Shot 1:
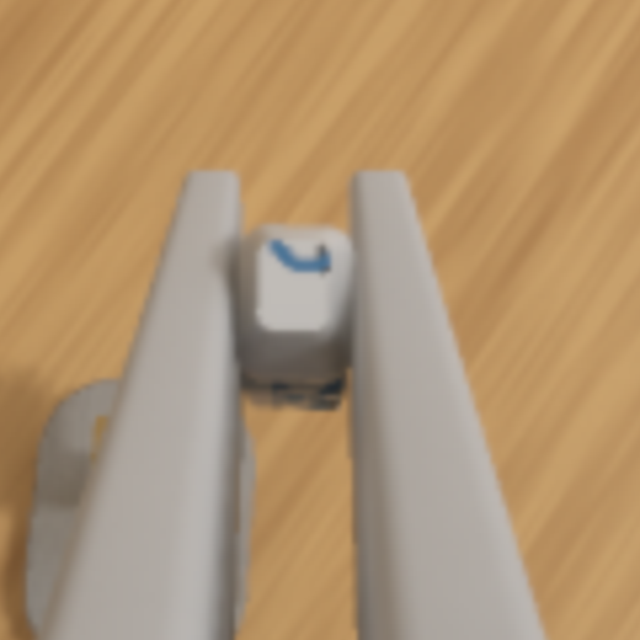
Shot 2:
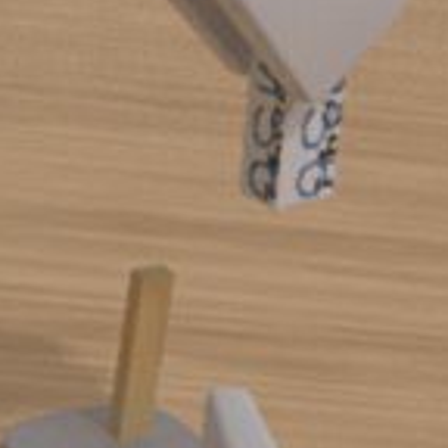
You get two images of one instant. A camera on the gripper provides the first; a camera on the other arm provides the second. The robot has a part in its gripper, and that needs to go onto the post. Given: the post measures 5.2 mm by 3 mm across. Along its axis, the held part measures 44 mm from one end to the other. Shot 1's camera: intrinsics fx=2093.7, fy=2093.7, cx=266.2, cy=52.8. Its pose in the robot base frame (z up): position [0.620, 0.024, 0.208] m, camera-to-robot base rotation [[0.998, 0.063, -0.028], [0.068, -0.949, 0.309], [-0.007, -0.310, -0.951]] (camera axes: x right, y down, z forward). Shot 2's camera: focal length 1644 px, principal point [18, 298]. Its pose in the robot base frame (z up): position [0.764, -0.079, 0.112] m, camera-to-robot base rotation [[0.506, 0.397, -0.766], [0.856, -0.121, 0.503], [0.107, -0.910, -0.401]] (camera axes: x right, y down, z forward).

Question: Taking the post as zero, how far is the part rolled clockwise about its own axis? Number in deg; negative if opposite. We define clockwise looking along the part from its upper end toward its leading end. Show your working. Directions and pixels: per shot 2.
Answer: Across its leading end, its midline runs from [255, 201] to [313, 187]
Matched to the post, that would run from [254, 201] to [314, 187]
So it's rolled about 2° counterclockwise
Answer: -2

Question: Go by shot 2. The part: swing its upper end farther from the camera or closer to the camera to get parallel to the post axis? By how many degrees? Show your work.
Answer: If it were straight, the part would be seen about 71° from end-on
It's seen about 68° from end-on
Its upper end leans 71 - 68 = 3° closer to the camera, so its leading end points farther from the camera
Answer: Farther, 3 degrees

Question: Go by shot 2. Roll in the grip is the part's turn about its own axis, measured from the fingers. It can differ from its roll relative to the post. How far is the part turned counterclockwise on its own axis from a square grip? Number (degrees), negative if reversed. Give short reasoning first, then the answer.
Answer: Across its leading end, its midline runs from [255, 201] to [313, 187]
Square in the fingers, that would run from [256, 202] to [312, 187]
So it's rolled about 2° clockwise
Answer: -2

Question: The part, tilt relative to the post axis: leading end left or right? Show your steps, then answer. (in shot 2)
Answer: Leading end at [284, 194]
10 mm back along its center line: [292, 118]
If it were straight, that would be at [299, 117]
The difference has a component of 6.3 px left
At about 8.31 px/mm, that's 6.3 / 8.31 = 0.8 mm
Its upper end leans asin(0.8 / 10) = 5° that way, so its leading end points right
Answer: Right

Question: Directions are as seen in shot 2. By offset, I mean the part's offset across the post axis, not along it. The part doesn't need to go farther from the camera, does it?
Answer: Yes, it does.

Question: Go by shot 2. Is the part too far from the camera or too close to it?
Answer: Too close to the camera, by 7.4 mm.
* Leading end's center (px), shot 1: [297, 348]
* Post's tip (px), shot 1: [110, 447]
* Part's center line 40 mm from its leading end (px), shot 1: [294, 293]
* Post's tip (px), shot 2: [153, 270]
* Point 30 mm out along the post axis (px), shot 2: [186, 52]
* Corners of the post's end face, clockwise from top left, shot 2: [130, 268], [162, 264], [175, 273], [143, 277]
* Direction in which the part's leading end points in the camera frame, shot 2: [-0.02, 0.90, 0.44]
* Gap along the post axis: 16.0 mm
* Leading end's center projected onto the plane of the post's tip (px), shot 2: [263, 311]
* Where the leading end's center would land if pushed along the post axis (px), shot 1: [295, 381]
